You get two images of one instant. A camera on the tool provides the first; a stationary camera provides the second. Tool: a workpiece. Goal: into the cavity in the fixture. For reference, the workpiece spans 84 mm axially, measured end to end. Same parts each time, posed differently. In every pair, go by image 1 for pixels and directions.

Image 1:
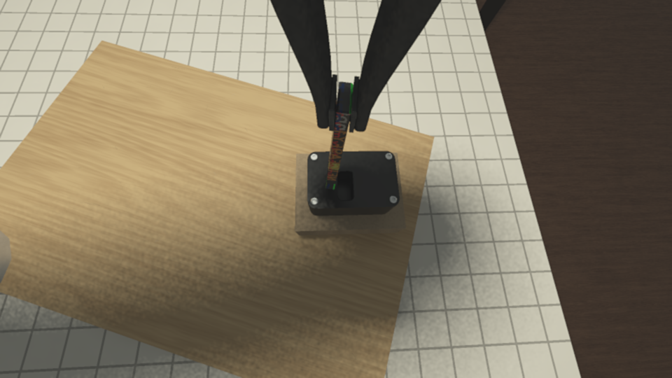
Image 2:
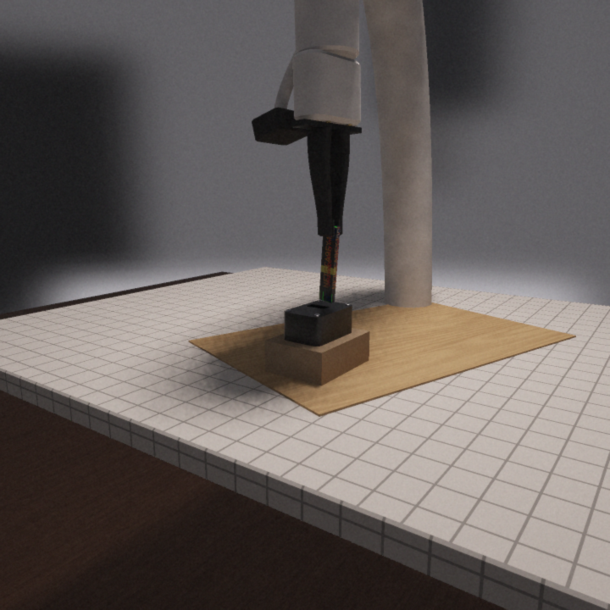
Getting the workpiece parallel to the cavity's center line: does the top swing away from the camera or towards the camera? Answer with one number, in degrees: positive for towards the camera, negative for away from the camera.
7
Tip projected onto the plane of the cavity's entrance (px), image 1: [330, 180]
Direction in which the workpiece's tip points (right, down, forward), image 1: [-0.09, 0.39, 0.92]

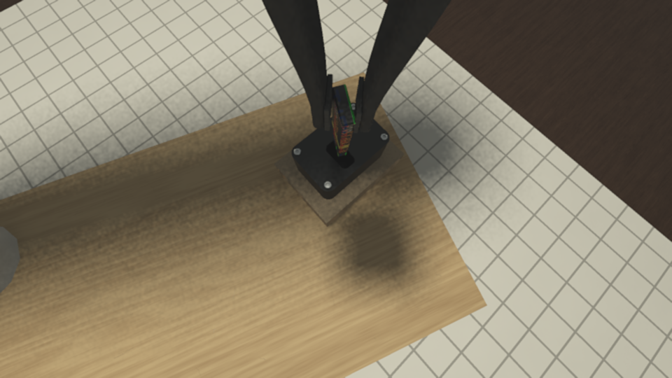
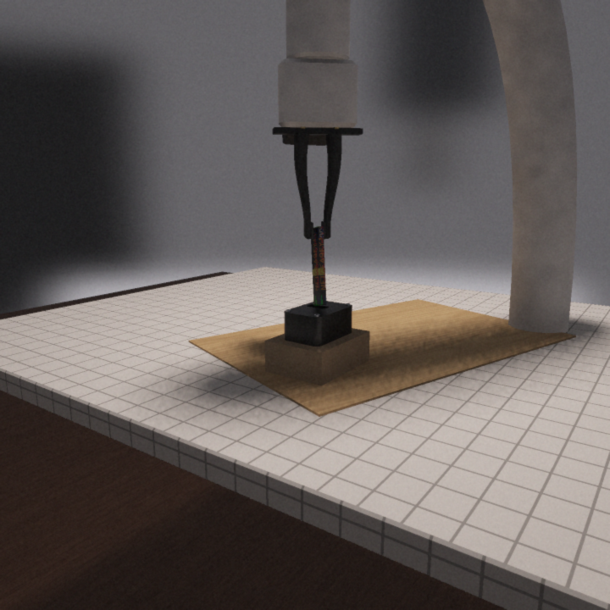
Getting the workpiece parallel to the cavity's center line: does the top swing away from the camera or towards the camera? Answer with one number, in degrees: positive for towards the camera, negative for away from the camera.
-13
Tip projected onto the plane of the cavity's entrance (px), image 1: [339, 146]
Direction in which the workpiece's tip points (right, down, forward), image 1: [-0.01, 0.02, 1.00]

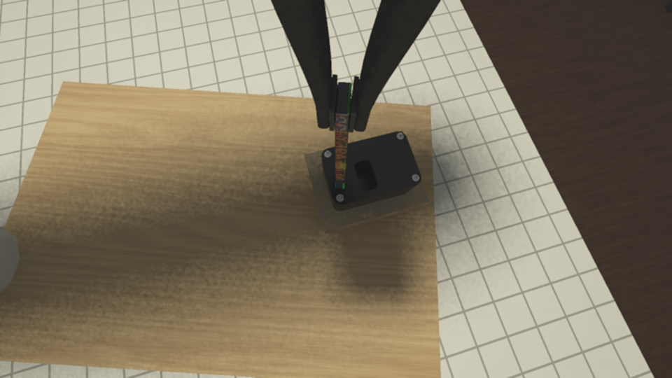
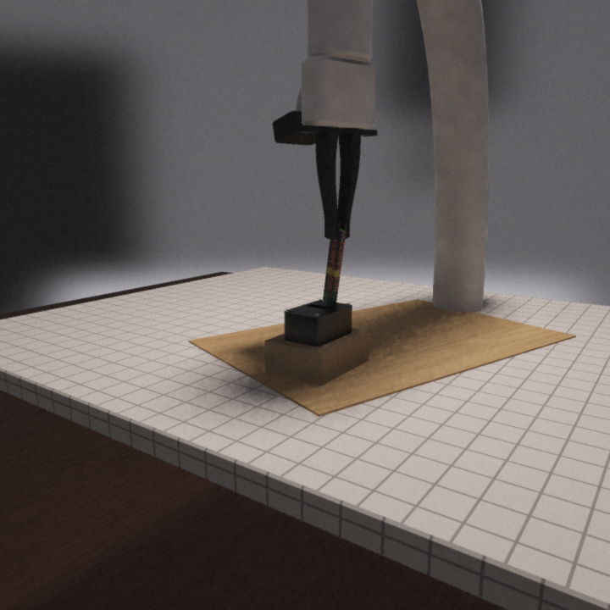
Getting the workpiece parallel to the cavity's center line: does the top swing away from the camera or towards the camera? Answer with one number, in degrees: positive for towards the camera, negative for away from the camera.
8
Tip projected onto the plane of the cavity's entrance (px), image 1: [340, 178]
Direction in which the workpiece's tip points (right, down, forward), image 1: [0.00, 0.38, 0.92]

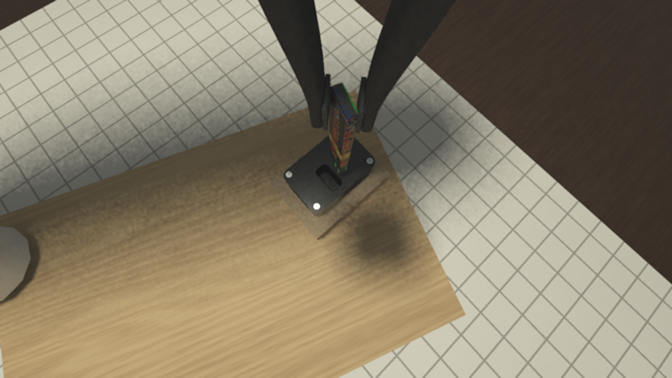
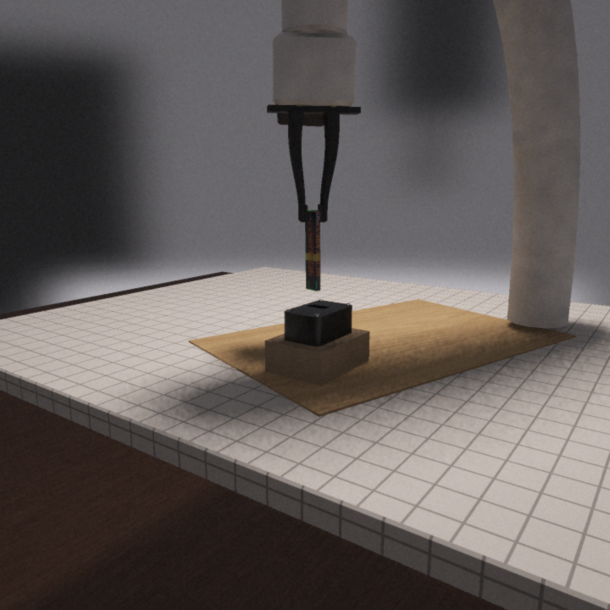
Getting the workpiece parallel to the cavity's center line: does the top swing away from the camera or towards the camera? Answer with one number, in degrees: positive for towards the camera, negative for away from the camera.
-1
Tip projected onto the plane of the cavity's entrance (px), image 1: [336, 170]
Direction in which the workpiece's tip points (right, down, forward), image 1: [-0.03, 0.21, 0.98]

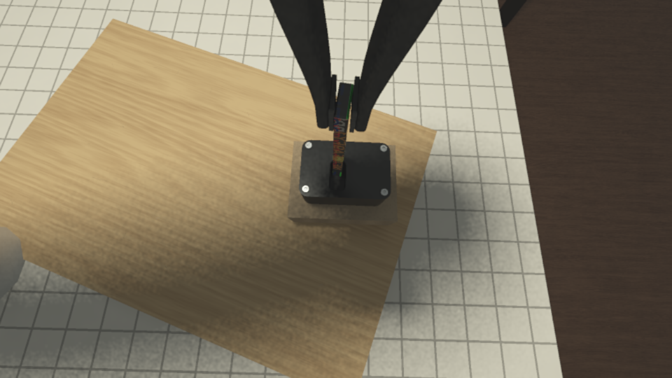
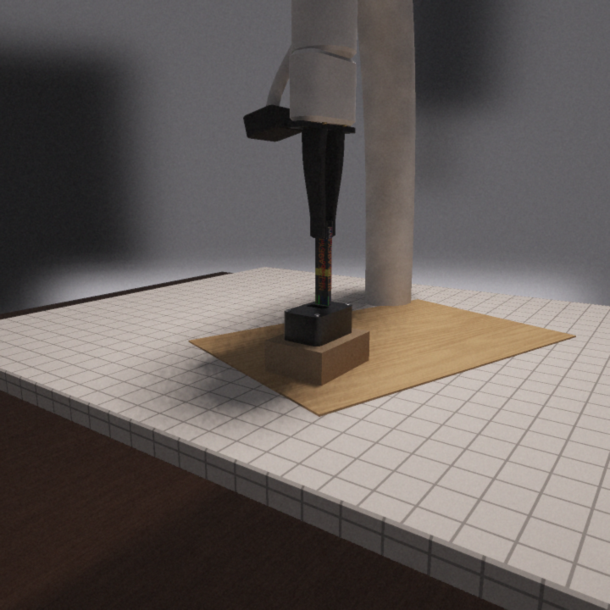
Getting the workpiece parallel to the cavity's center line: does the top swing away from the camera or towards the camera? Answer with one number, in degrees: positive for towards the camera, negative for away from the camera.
0
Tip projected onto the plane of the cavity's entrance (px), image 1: [338, 166]
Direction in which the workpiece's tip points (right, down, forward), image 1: [-0.02, 0.25, 0.97]
